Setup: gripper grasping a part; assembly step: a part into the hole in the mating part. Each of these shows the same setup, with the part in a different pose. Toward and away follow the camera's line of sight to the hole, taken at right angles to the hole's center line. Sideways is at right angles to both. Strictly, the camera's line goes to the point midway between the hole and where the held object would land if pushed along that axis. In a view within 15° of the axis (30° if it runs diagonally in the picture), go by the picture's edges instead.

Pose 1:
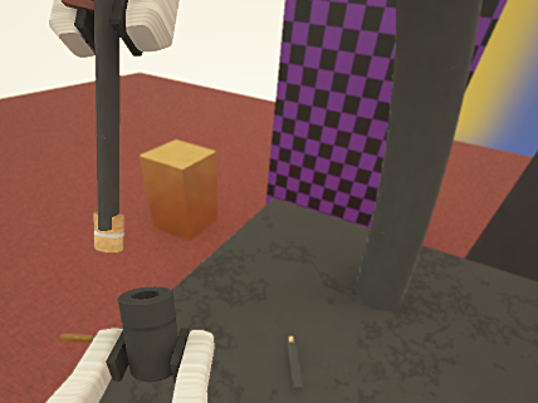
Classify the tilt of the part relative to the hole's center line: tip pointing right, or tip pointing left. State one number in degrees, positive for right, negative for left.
-9
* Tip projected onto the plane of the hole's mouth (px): (117, 294)
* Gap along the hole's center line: 1.3 cm

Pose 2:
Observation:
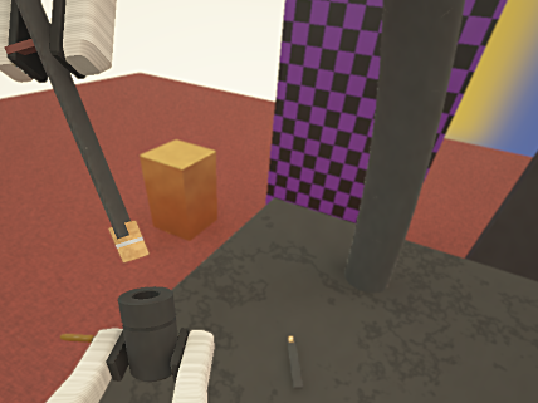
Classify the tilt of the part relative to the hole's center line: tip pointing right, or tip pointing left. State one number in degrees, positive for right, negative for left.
+14
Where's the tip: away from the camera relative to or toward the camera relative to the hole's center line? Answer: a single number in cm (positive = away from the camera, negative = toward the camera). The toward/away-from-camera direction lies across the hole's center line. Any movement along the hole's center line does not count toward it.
-0.1
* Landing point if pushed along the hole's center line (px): (141, 295)
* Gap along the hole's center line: 1.0 cm
